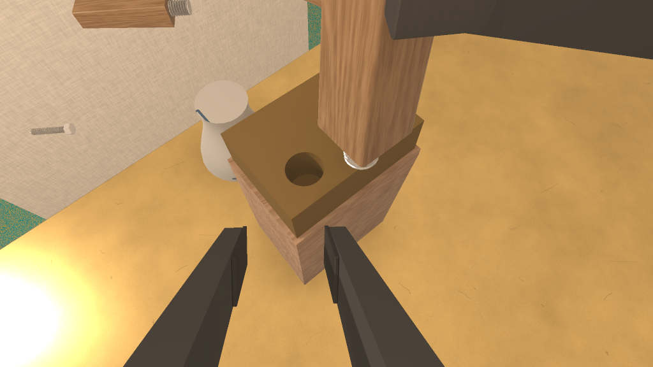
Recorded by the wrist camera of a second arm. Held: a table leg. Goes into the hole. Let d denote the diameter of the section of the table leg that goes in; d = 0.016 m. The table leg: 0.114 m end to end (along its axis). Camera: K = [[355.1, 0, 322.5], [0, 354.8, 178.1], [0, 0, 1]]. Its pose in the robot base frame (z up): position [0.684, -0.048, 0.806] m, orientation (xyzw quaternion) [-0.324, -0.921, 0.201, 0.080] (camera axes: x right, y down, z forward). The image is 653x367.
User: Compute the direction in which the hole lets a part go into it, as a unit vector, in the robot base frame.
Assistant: [0.00, 0.08, -1.00]
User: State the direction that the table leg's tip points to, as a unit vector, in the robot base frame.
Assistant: [0.02, 0.08, -1.00]
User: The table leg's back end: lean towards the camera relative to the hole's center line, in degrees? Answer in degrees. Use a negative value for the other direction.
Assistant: -1
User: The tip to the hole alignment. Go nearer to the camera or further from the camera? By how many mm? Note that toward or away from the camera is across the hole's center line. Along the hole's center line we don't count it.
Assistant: 6.2 mm nearer
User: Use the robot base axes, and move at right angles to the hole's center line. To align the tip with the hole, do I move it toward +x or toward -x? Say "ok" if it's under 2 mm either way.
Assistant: +x
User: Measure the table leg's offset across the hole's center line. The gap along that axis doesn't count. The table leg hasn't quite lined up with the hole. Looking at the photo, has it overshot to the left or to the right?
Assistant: It has overshot to the right.
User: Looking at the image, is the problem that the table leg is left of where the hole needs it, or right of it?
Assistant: It's right of it.
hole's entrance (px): [304, 168]
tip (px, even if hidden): [360, 155]
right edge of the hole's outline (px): [324, 168]
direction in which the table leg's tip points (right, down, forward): [0.02, 0.49, 0.87]
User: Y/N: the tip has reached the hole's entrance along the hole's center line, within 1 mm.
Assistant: yes
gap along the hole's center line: 0.2 mm
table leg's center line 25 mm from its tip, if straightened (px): [364, 120]
